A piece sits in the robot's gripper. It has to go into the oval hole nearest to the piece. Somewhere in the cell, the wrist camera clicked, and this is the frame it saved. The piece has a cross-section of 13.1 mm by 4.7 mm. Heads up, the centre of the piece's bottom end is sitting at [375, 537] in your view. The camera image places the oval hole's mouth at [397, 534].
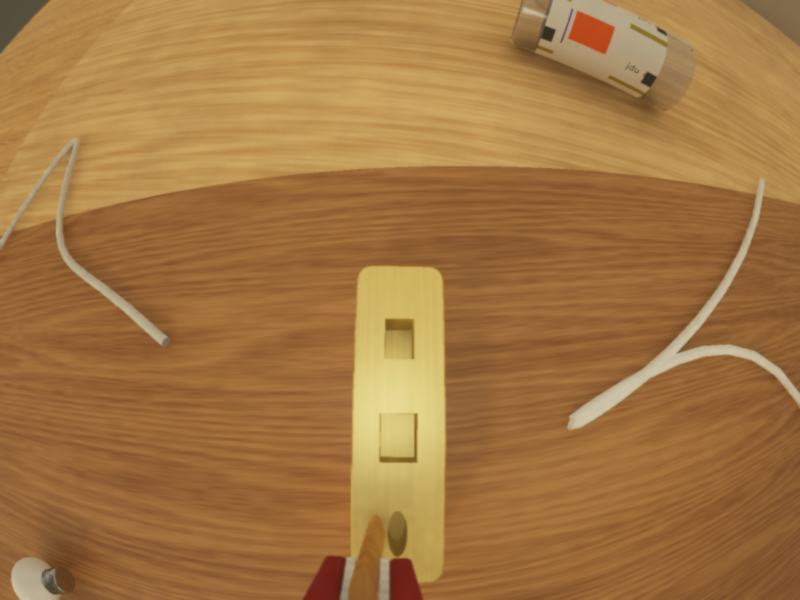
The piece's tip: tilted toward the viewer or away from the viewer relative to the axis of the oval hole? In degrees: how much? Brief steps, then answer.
Tip at [375, 537]
30 mm back along its center line: [364, 589]
If it were straight, that would be at [369, 586]
The difference has a component of 3.6 px away from the viewer
At about 4.51 px/mm, that's 3.6 / 4.51 = 0.8 mm
Its tail end leans asin(0.8 / 30) = 2° that way, so its tip points toward the viewer
=> 2° toward
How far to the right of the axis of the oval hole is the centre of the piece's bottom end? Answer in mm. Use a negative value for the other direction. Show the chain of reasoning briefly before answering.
Tip at [375, 537], oval hole at [397, 534]
Gap along the axis ≈ 3.1 mm
Pushed straight in, it lands at [375, 533]
Its miss has a component of 21.7 px to the left
Scale that way ≈ 3.82 px/mm
Offset = 21.7 / 3.82 = 5.7 mm
=> -5.7
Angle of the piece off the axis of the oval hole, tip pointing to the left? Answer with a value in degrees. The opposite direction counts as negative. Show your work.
Tip at [375, 537]
30 mm back along its center line: [364, 589]
If it were straight, that would be at [369, 586]
The difference has a component of 5.5 px to the left
At about 5.55 px/mm, that's 5.5 / 5.55 = 1.0 mm
Its tail end leans asin(1.0 / 30) = 2° that way, so its tip points to the right
=> -2
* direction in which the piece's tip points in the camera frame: [0.01, 0.28, 0.96]
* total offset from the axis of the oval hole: 5.7 mm
